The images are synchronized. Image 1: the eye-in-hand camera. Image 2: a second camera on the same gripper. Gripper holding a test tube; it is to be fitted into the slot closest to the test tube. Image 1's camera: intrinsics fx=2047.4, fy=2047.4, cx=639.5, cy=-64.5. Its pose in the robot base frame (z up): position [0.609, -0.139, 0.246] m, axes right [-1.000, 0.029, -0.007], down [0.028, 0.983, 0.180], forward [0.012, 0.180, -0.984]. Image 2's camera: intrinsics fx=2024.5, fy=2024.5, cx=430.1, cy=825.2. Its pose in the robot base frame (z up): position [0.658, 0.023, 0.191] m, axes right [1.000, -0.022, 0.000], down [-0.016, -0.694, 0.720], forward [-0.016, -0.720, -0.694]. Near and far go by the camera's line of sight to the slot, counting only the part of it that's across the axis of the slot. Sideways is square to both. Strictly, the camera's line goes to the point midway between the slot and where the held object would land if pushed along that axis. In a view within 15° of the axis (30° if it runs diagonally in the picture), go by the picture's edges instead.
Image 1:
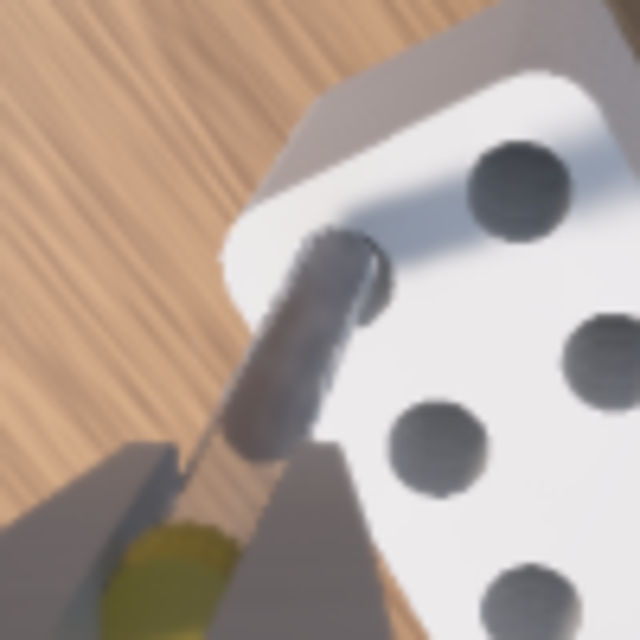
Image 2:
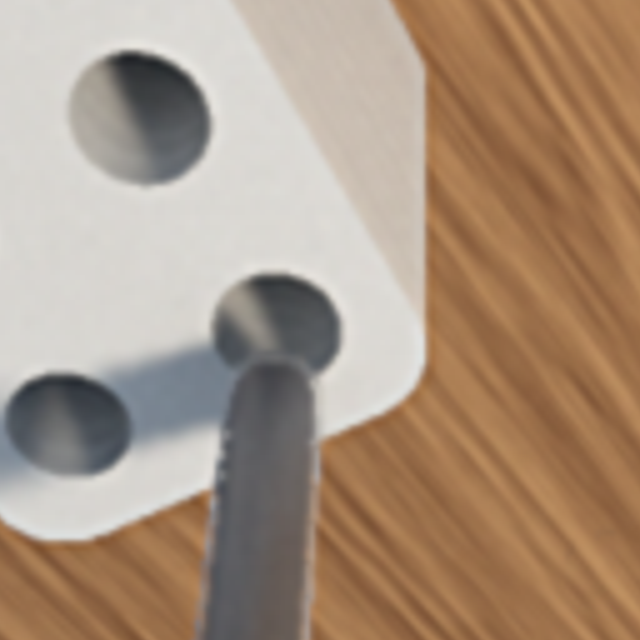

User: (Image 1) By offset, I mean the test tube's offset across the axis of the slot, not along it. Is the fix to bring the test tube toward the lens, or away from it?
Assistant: Away from the lens, 3.1 mm.
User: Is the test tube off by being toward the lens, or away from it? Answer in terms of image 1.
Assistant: Toward the lens, 3.1 mm.
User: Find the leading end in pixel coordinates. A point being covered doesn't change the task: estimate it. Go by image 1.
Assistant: [337, 260]
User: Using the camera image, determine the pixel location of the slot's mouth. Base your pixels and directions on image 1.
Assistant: [341, 281]
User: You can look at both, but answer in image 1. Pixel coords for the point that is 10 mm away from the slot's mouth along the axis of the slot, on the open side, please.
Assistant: [326, 316]
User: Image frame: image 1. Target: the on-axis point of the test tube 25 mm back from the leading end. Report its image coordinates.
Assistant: [294, 355]
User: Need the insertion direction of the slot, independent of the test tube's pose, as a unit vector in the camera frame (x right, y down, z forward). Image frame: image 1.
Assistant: [0.01, -0.18, 0.98]
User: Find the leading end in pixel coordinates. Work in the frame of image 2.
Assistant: [275, 388]
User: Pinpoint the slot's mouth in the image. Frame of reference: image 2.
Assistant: [277, 331]
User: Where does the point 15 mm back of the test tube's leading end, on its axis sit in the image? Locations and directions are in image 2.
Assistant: [264, 499]
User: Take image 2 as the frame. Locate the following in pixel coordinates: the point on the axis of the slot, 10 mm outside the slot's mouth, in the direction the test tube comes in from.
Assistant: [270, 401]
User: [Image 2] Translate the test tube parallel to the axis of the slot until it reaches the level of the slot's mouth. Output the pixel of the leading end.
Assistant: [277, 365]
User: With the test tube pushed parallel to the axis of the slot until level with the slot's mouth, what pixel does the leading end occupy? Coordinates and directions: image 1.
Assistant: [342, 249]
